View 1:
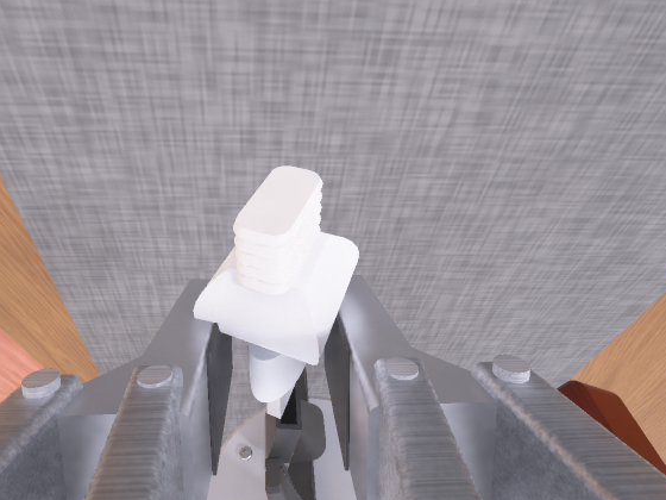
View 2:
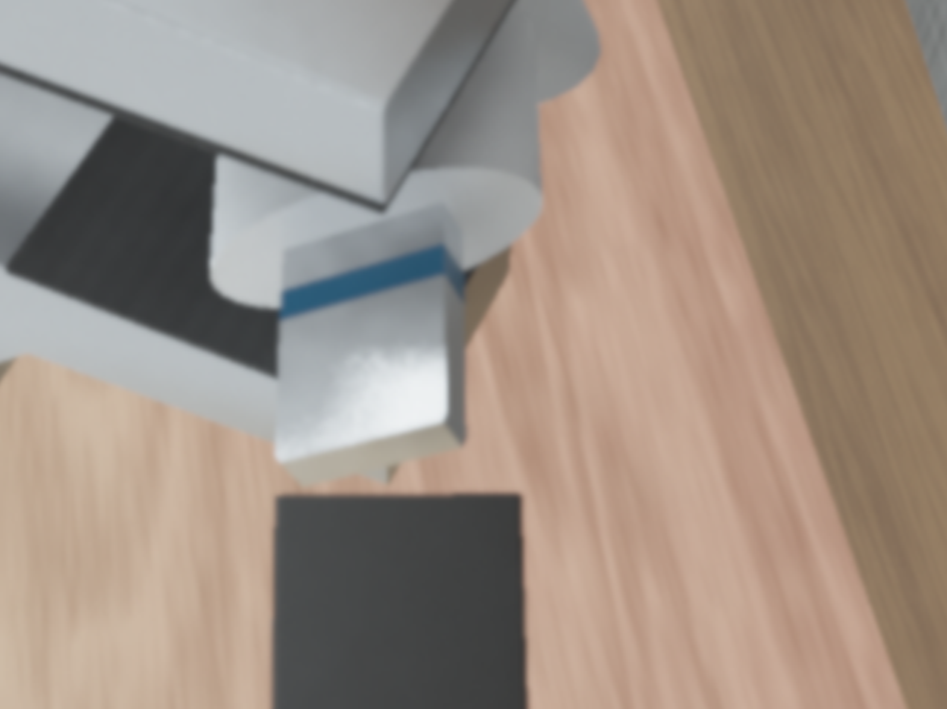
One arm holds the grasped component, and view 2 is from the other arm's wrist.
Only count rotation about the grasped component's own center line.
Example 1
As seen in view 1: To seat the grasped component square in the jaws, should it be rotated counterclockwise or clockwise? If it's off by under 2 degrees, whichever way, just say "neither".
counterclockwise
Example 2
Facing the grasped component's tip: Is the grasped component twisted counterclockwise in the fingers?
yes
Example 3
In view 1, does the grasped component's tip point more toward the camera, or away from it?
away
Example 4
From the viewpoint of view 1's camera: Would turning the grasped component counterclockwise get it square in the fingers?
yes
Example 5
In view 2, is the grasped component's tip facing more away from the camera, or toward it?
toward
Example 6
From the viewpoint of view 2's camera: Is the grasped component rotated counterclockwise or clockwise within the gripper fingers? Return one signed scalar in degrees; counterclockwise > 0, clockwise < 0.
24.0
